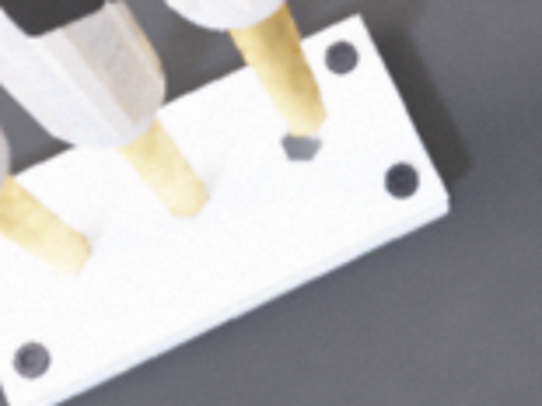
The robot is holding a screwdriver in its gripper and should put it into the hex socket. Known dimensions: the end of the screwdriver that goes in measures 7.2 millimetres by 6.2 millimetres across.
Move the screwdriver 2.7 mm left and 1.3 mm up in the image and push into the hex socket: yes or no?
Yes. It's already straight, so go ahead.
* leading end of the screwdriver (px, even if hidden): (306, 114)
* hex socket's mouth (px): (301, 141)
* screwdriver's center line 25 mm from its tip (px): (286, 76)
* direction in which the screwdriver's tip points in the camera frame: [0.05, 0.30, 0.95]
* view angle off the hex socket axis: 13°
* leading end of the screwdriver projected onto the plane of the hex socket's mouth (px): (318, 149)
